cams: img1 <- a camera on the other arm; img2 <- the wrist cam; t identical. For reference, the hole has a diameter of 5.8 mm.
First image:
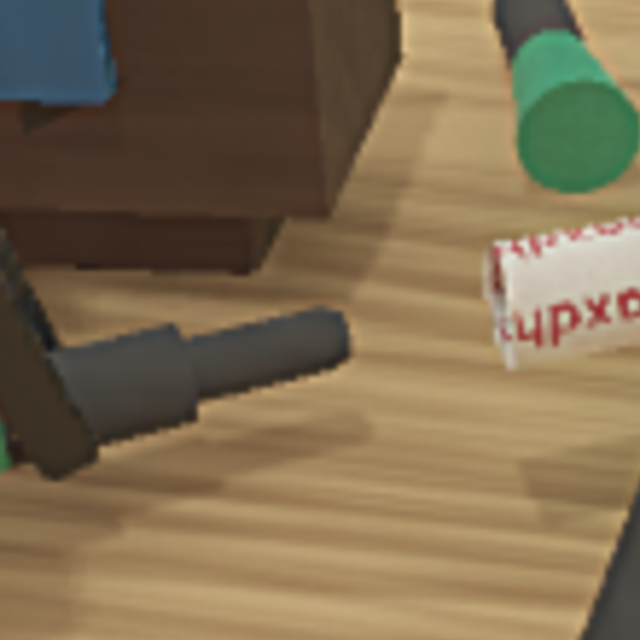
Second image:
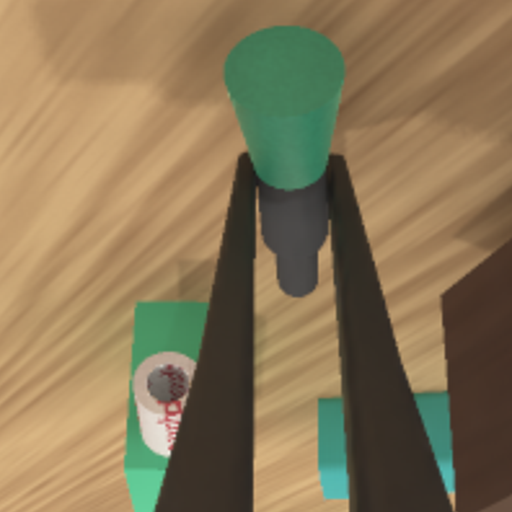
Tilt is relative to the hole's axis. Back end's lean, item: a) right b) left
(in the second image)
b

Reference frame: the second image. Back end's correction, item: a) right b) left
a

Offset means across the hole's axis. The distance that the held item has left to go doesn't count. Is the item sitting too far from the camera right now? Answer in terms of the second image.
Yes

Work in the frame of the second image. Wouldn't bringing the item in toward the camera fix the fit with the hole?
Yes
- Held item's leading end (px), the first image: x=345, y=334
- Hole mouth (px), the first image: x=501, y=307
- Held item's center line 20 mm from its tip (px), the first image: x=102, y=392
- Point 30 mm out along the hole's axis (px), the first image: x=104, y=384
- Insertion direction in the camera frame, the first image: [0.92, -0.16, 0.36]
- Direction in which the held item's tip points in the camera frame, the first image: [0.88, -0.20, 0.43]
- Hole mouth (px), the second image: x=167, y=383
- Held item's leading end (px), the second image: x=298, y=285
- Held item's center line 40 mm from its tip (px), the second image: x=285, y=93
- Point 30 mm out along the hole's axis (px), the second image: x=155, y=271
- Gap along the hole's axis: 9.1 mm
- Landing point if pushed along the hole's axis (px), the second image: x=294, y=317
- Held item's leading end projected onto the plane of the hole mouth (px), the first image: x=452, y=313
